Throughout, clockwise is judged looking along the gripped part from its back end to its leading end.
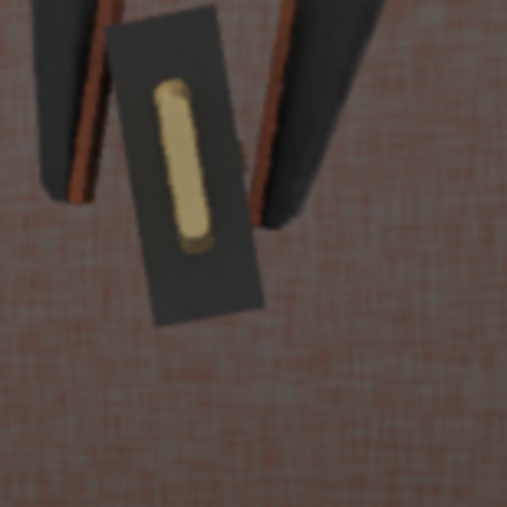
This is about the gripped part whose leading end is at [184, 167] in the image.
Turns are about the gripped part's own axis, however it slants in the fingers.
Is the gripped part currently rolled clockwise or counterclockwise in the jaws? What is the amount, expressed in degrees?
19° clockwise
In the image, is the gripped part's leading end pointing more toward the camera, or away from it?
Toward
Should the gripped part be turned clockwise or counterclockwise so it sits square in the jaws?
Counterclockwise
